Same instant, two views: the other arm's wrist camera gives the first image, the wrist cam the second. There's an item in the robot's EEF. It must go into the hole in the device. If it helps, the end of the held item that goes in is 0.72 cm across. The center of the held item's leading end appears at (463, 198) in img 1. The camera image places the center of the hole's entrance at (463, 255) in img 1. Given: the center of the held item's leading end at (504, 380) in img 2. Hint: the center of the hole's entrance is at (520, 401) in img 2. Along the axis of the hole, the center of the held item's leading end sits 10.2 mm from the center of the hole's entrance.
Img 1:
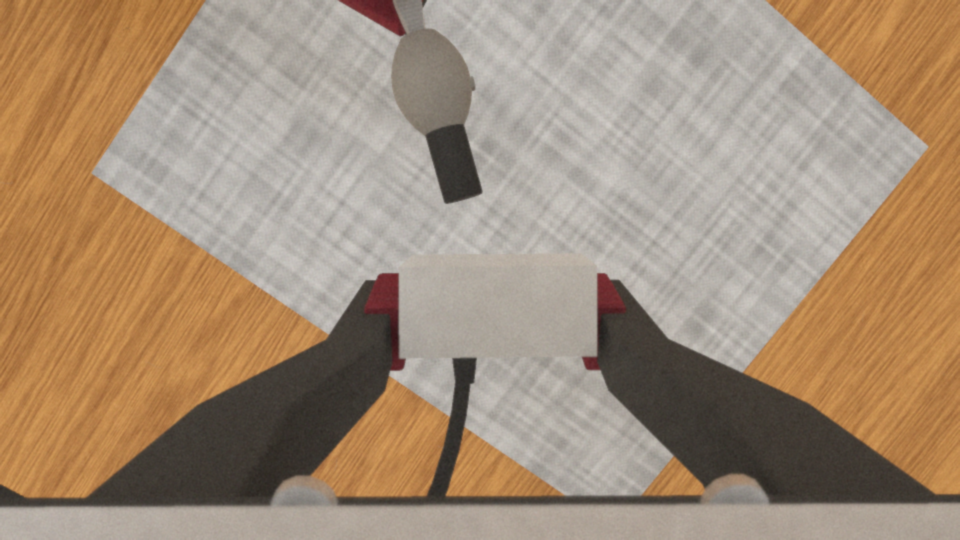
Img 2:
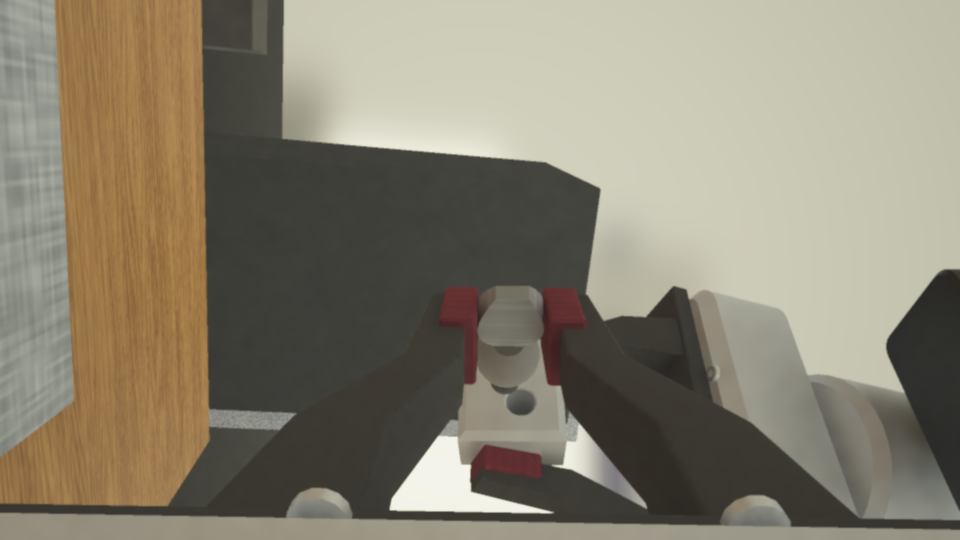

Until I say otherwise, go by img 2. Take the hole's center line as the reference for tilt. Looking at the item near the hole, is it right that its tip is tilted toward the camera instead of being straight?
No
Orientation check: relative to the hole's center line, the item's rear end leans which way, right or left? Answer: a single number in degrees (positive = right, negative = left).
2
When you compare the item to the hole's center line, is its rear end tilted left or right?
Right
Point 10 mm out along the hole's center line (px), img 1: (463, 197)
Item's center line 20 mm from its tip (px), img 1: (433, 89)
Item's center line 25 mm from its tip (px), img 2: (507, 347)
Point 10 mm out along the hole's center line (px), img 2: (520, 381)
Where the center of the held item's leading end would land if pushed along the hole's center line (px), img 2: (505, 401)
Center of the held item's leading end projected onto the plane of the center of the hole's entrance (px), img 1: (464, 255)
